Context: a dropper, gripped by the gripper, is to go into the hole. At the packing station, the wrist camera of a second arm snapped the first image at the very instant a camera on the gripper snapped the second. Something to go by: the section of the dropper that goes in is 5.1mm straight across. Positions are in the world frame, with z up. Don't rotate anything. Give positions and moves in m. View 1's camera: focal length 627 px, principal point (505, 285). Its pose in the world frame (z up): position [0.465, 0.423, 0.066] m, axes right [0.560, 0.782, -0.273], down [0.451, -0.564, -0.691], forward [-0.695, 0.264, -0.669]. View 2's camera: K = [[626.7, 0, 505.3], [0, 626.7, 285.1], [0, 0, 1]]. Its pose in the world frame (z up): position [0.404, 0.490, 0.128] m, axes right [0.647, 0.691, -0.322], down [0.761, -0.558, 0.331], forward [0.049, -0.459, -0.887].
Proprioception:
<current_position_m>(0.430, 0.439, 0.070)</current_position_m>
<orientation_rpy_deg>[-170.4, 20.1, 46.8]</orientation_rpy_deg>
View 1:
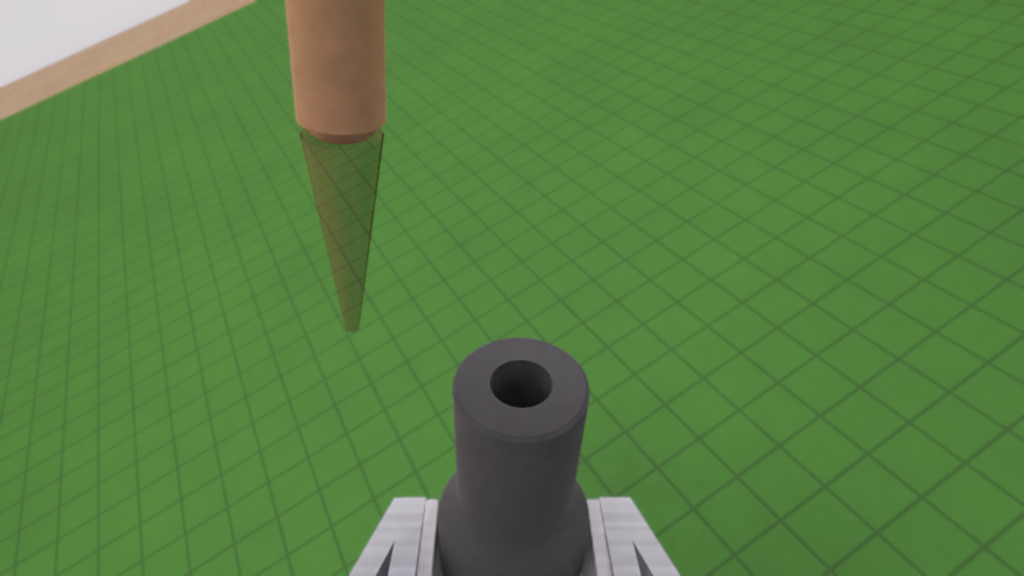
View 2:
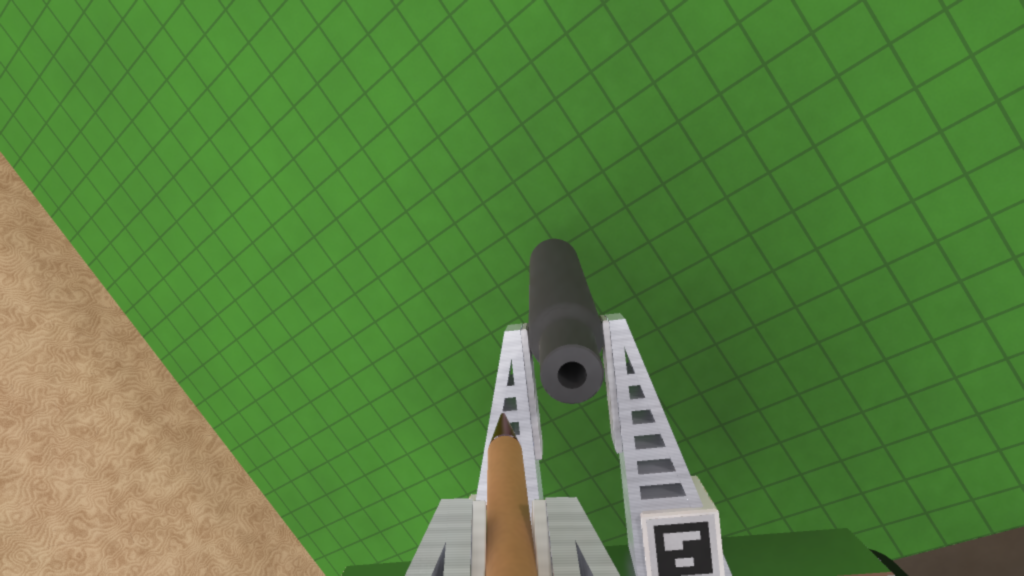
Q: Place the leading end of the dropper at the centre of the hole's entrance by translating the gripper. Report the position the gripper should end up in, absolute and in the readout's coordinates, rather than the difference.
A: (0.434, 0.448, 0.057)
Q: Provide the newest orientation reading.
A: [-170.4, 20.1, 46.8]
